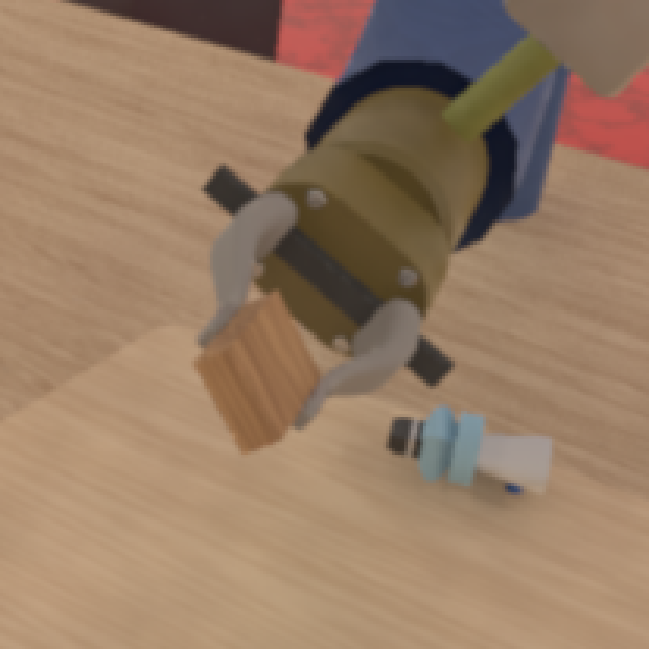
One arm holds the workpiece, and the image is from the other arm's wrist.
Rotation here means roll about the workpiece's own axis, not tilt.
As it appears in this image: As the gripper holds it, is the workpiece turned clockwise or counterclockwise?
Clockwise
